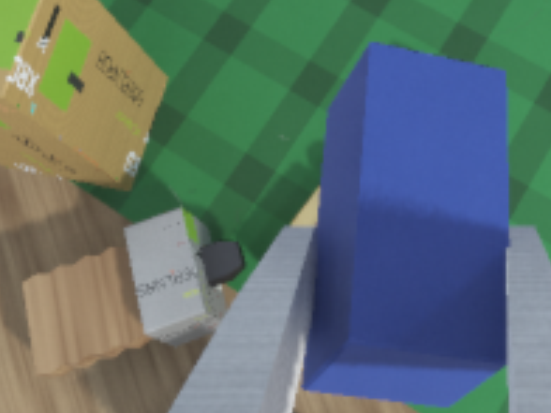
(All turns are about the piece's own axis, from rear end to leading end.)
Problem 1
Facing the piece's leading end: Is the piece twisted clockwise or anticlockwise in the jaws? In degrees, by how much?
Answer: 22° anticlockwise
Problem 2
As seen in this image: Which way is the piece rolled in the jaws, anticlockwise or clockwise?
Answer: Clockwise
